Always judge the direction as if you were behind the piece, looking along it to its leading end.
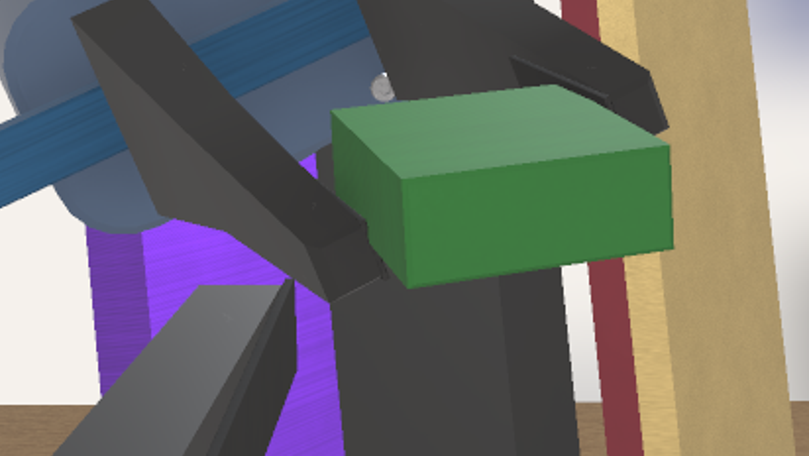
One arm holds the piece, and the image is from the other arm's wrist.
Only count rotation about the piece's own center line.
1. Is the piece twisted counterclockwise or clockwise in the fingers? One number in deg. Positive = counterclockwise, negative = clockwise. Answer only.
18.5
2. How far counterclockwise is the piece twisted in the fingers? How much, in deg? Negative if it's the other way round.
18.5
